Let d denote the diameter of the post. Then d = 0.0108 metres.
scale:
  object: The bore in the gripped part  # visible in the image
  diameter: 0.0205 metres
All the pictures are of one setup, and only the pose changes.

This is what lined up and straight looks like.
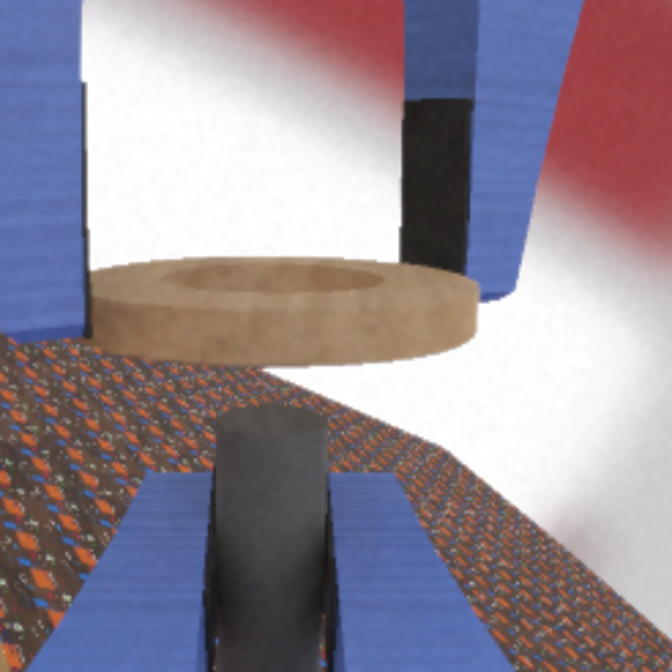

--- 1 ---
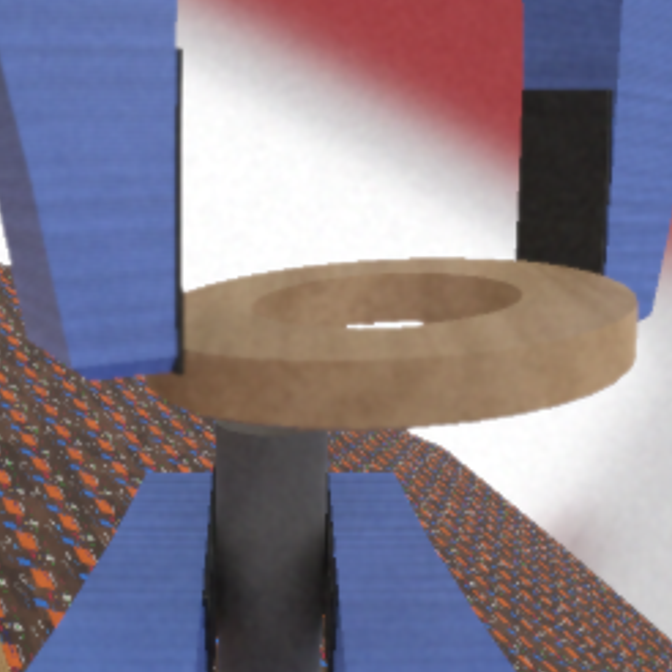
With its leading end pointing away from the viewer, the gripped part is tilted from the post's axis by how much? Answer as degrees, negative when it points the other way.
2
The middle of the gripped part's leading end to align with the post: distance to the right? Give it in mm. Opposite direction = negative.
-9.9
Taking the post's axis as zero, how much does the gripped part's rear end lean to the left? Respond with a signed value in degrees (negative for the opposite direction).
5
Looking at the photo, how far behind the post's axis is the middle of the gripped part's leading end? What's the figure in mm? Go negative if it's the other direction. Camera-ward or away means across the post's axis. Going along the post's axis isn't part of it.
-15.4
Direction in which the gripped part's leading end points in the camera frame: [0.08, 0.93, 0.36]

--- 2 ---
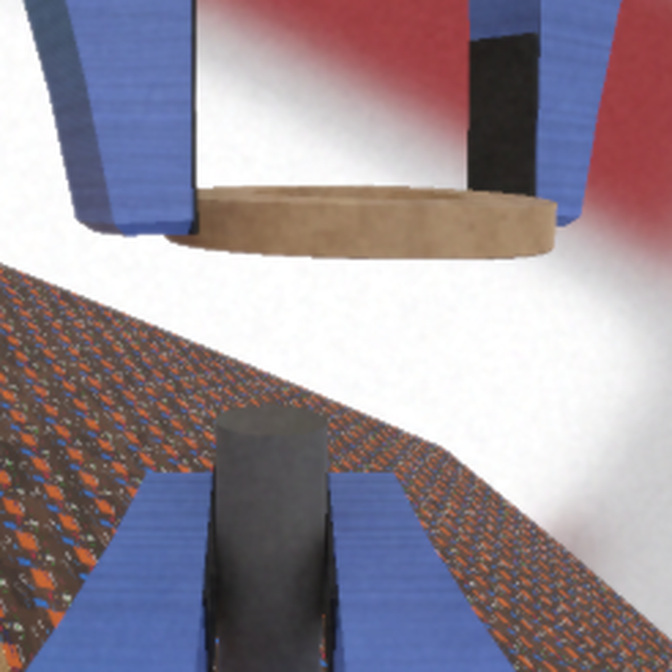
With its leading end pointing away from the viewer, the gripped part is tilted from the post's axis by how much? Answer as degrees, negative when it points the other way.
0
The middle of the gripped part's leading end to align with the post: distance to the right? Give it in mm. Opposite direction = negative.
-8.0
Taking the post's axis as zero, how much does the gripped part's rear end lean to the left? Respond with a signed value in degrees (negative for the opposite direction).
0
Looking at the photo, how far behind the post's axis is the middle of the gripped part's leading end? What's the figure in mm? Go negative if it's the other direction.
5.7
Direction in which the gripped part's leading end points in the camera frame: [0.00, 0.94, 0.34]

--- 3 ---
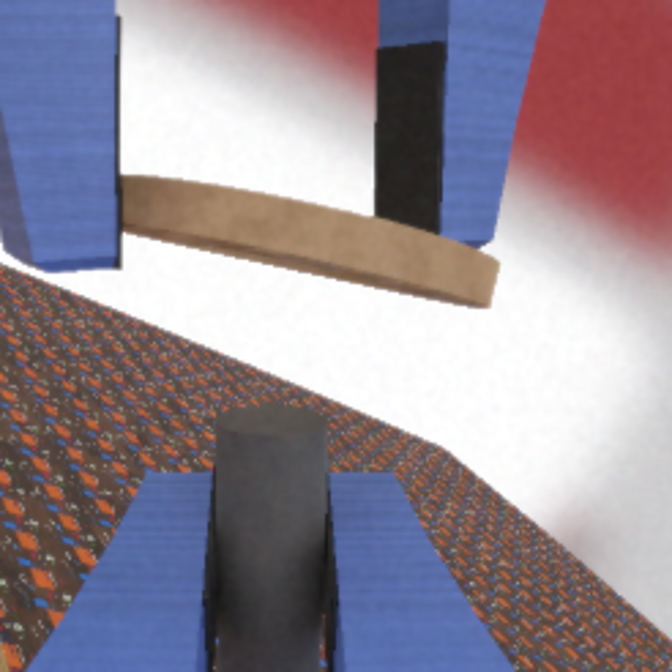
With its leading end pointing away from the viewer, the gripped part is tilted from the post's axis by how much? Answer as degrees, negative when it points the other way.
-8
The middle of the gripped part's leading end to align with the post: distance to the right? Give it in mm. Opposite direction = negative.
-1.6
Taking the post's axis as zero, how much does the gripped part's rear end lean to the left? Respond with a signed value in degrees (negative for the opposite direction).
-12
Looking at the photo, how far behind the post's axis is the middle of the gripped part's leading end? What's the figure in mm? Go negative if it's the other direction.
0.9
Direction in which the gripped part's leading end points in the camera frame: [-0.21, 0.96, 0.19]

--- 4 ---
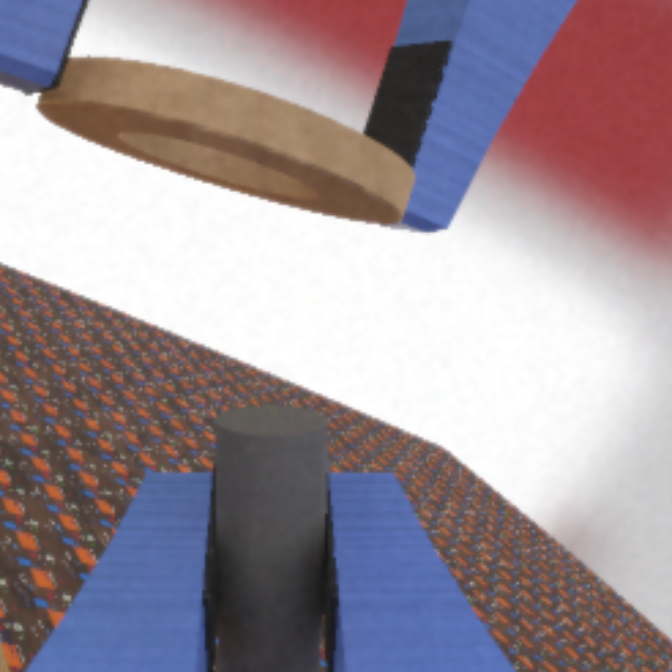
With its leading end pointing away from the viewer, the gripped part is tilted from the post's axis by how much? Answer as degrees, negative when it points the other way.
-9
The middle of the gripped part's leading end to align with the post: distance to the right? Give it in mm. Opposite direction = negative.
5.2
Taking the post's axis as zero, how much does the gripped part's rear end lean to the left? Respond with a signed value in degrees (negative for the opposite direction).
-17
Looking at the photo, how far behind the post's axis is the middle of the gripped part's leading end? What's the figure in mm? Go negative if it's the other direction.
8.2
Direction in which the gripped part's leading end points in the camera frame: [-0.30, 0.94, 0.16]

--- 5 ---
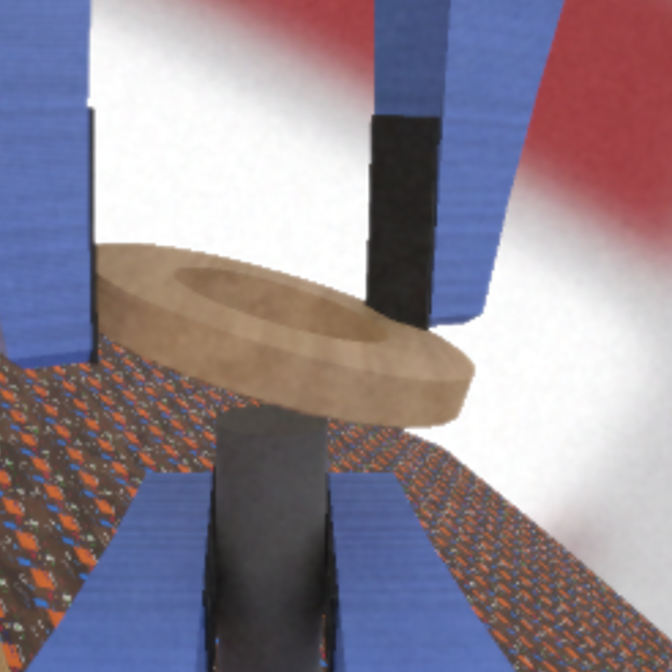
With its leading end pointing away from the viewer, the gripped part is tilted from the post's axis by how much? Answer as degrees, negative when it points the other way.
2
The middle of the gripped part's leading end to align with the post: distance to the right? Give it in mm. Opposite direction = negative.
0.4
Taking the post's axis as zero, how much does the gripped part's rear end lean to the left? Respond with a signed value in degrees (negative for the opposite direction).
-16
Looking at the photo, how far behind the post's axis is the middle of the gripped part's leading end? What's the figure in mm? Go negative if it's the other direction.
-0.3
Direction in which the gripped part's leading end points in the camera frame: [-0.28, 0.89, 0.34]

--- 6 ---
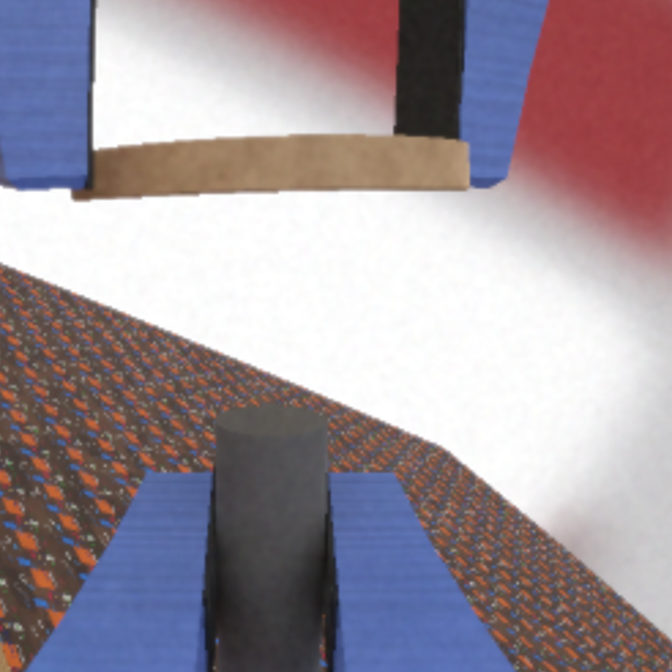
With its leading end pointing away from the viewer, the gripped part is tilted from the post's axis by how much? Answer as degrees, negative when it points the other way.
-3
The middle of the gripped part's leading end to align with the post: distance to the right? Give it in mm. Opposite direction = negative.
0.4
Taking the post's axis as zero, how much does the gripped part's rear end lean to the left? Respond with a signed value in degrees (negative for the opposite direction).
2
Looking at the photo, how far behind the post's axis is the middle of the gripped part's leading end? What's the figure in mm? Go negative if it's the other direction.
4.7
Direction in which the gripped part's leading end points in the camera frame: [0.03, 0.96, 0.28]

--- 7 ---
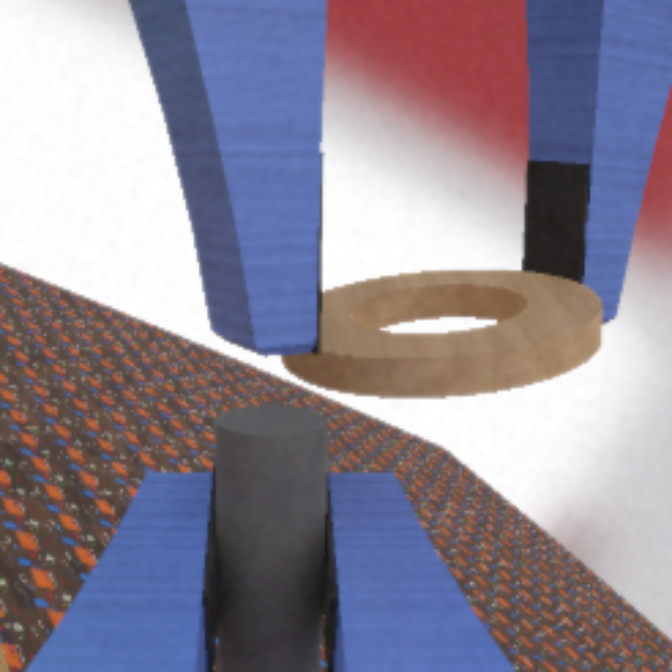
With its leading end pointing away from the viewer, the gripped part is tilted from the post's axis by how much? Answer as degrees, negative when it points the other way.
6
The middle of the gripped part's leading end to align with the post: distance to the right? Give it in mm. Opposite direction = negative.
-17.4
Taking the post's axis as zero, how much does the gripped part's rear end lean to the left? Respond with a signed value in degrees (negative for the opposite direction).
7
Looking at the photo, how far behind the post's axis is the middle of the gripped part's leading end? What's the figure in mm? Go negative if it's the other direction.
23.3
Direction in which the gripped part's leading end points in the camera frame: [0.13, 0.90, 0.41]
